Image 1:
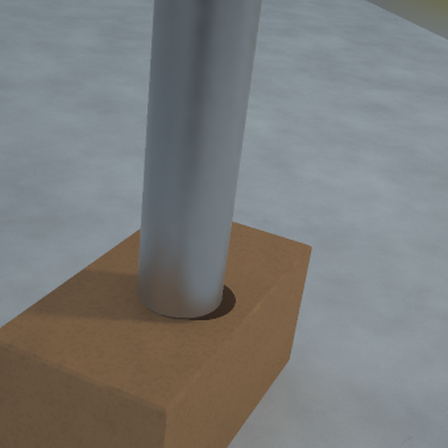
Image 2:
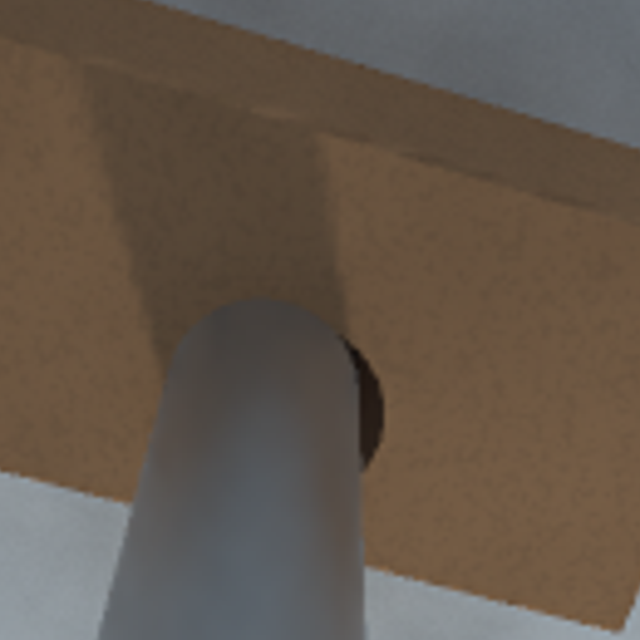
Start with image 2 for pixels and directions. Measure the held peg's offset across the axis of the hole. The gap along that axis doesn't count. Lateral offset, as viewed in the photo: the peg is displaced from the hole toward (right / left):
Left

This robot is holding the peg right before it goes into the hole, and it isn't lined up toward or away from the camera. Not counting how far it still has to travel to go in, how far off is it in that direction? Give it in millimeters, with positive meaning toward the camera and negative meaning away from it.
+4 mm

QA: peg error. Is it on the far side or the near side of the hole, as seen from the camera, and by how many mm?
Near side, 4 mm
